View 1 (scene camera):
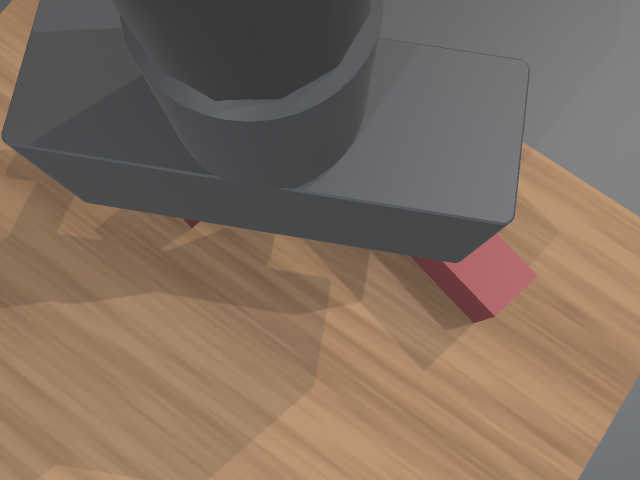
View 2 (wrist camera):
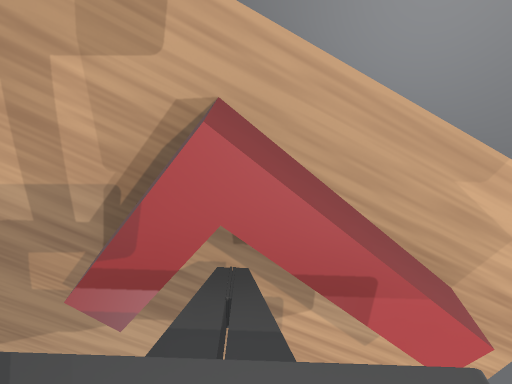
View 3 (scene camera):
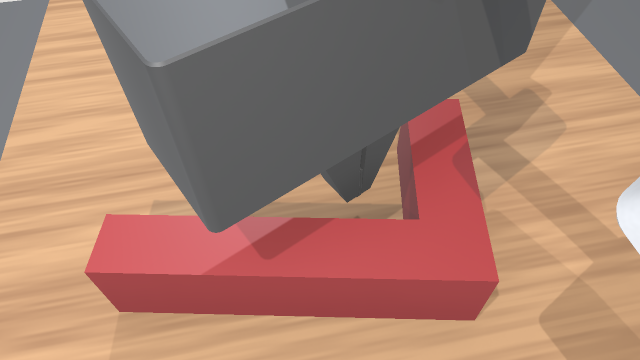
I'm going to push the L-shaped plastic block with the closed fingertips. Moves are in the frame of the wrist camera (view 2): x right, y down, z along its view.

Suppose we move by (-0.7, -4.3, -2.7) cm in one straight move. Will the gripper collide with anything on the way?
Yes
